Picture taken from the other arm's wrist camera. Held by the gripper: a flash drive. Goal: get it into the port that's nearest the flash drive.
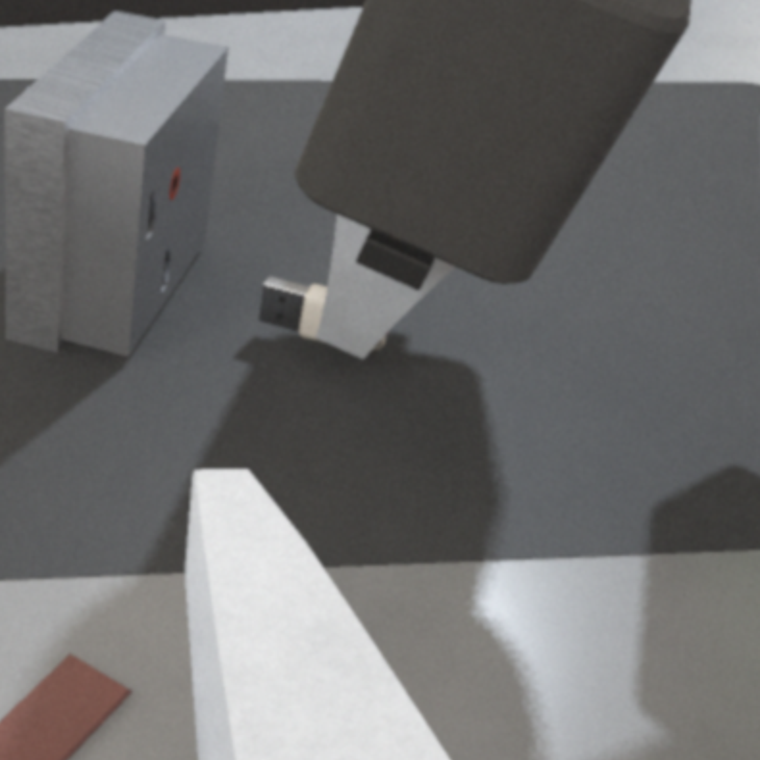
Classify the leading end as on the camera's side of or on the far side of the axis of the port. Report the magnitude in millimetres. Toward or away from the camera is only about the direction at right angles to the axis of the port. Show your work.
Leading end at [263, 298], port at [166, 268]
Gap along the axis ≈ 27.4 mm
Pushed straight in, it lands at [167, 275]
Its miss has a component of 2.9 px away from the camera
Scale that way ≈ 0.87 px/mm
Offset = 2.9 / 0.87 = 3.3 mm
So: Far side, 3.3 mm
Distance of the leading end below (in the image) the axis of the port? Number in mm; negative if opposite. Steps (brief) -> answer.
Leading end at [263, 298], port at [166, 268]
Gap along the axis ≈ 27.4 mm
Pushed straight in, it lands at [167, 275]
Its miss has a component of 5.8 px down in the image
Scale that way ≈ 3.72 px/mm
Offset = 5.8 / 3.72 = 1.6 mm
So: 1.6
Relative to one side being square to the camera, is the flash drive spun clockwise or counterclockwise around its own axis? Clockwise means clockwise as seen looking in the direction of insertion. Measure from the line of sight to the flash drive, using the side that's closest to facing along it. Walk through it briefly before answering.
Across its leading end, its midline runs from [260, 317] to [266, 279]
Square to the camera, that would run from [257, 320] to [269, 276]
So it's rolled about 33° counterclockwise
So: Counterclockwise
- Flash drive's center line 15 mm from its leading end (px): [316, 312]
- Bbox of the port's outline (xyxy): [161, 244, 171, 293]
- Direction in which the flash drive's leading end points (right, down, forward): [-0.91, -0.31, 0.29]
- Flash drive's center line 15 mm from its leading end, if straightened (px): [317, 311]
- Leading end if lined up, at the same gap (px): [263, 292]
